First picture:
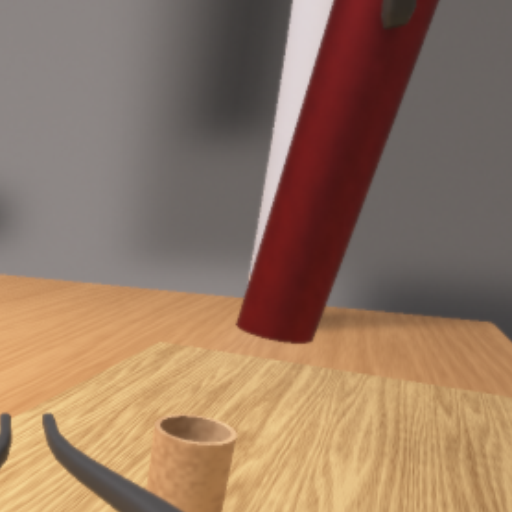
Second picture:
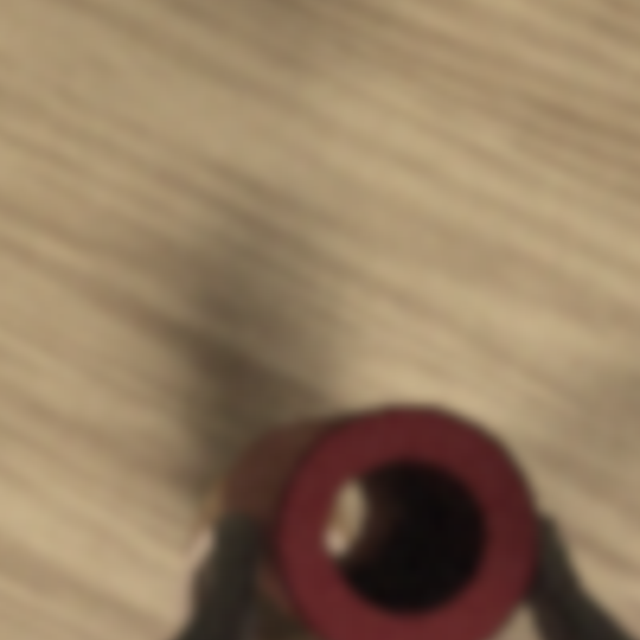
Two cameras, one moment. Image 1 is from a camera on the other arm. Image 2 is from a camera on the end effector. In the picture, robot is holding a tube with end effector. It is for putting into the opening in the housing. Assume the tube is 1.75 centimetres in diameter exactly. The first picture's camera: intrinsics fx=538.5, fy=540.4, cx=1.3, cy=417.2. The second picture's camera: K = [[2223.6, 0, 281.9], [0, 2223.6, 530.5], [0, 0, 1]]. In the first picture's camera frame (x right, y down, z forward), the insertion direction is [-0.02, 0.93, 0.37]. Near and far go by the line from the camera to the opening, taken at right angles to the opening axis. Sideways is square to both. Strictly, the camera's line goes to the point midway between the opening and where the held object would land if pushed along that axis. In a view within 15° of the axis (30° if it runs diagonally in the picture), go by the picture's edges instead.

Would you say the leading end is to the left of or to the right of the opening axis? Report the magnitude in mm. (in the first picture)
right, 14 mm

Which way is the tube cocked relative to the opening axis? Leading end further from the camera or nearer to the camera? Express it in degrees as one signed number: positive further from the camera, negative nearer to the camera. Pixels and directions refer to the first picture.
+2.6

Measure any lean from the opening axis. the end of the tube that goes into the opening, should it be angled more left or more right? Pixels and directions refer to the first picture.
right

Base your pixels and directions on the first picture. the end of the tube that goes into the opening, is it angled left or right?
left
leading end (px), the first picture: [273, 331]
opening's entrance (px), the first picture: [195, 428]
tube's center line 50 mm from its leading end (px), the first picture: [353, 94]
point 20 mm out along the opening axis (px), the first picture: [206, 357]
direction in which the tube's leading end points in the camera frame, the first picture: [-0.10, 0.89, 0.45]
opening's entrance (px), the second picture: [270, 602]
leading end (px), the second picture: [308, 509]
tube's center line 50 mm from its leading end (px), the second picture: [365, 525]
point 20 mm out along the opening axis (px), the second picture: [268, 633]
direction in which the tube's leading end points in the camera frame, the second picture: [-0.07, -0.03, 1.00]
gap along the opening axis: 28 mm
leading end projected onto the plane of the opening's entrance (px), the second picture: [305, 480]
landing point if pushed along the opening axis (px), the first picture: [251, 438]

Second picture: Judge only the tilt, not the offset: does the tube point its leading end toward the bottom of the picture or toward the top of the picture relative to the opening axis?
down

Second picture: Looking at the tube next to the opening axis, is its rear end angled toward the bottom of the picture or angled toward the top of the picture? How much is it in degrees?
up, 5.3 degrees
